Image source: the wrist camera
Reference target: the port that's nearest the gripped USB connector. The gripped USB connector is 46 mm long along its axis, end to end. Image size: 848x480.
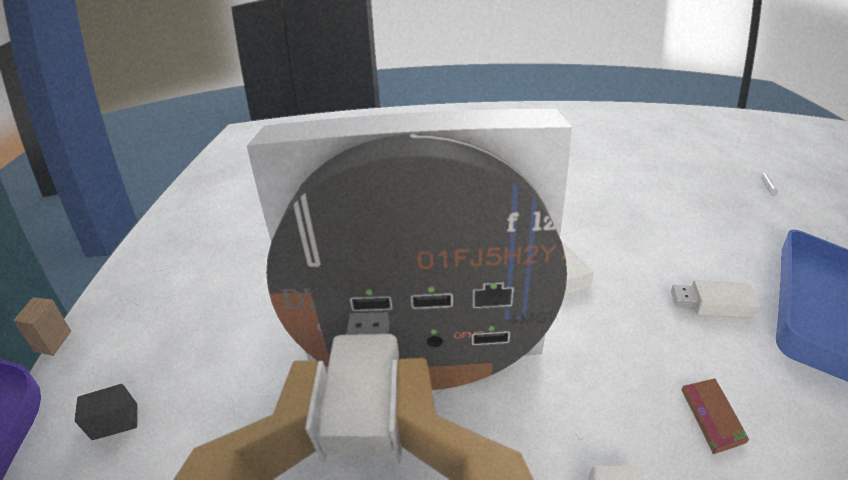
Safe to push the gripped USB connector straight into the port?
Yes. It's lined up and straight, so slide it straight in.

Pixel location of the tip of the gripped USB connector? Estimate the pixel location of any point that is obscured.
(369, 317)

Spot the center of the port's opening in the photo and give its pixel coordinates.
(371, 303)

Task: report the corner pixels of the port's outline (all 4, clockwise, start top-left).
(351, 299), (389, 297), (390, 308), (353, 309)

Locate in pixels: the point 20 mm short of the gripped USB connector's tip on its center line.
(364, 366)

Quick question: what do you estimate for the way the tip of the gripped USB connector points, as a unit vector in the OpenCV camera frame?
[-0.03, -0.56, 0.83]

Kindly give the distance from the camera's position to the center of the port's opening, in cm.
14.8 cm

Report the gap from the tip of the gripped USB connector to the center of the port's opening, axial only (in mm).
6.5

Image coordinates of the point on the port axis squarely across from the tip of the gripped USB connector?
(369, 317)

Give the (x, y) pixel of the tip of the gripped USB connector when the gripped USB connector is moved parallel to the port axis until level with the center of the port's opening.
(371, 303)
